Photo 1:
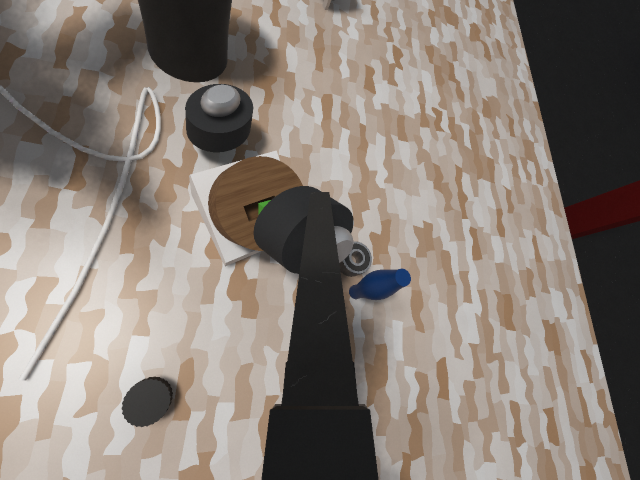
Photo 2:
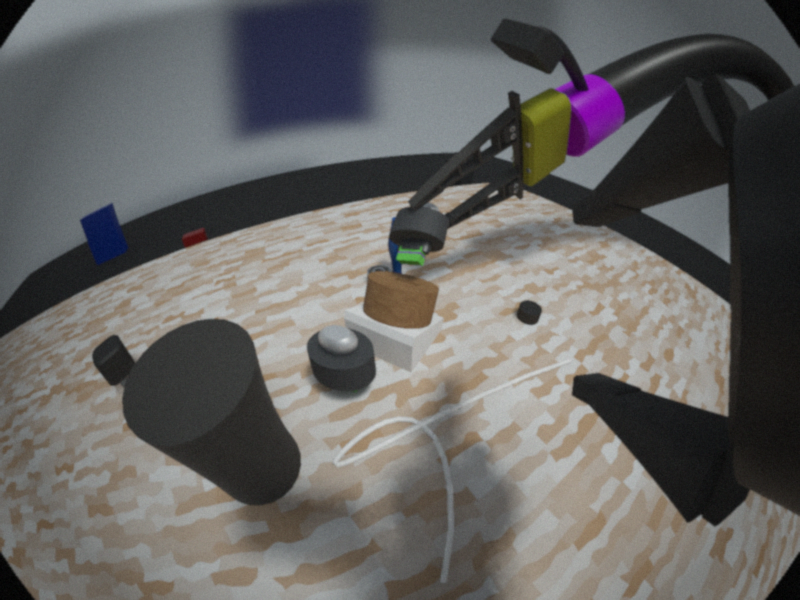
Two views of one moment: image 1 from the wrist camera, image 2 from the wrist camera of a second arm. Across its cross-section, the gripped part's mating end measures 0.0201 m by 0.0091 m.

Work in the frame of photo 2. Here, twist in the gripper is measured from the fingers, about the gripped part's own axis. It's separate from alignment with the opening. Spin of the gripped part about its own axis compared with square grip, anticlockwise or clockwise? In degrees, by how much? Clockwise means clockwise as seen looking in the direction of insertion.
8° clockwise
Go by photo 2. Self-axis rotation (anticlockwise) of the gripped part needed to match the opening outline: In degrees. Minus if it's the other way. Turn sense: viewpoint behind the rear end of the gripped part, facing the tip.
8
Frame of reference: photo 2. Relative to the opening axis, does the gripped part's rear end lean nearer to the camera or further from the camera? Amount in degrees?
30° further
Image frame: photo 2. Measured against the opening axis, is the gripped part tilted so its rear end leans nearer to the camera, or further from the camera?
further
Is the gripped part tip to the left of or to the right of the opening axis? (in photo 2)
left
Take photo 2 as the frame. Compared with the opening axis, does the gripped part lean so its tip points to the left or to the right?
left
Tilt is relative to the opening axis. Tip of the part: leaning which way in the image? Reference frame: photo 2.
Left
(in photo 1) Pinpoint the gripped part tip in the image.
(272, 206)
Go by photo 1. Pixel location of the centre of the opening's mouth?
(262, 208)
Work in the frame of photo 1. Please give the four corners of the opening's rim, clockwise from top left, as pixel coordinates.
(243, 206), (274, 195), (279, 210), (249, 221)
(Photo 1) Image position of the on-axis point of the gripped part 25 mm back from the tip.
(299, 225)
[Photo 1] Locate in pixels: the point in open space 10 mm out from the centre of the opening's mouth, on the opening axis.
(267, 208)
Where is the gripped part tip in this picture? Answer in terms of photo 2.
(409, 262)
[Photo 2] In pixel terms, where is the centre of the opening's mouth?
(407, 281)
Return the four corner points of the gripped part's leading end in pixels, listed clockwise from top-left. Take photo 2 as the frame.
(396, 259), (417, 261), (422, 265), (401, 264)
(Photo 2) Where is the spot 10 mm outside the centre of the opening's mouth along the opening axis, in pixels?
(410, 270)
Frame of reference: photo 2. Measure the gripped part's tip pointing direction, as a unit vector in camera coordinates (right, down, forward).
[-0.28, 0.94, -0.22]
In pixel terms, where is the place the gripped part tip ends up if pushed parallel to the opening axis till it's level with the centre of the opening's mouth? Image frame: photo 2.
(405, 281)
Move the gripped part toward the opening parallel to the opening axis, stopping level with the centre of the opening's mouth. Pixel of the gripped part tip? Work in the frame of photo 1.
(264, 206)
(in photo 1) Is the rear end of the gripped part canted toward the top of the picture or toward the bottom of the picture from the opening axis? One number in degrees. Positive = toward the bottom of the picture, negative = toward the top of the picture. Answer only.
25
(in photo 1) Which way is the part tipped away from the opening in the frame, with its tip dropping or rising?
rising
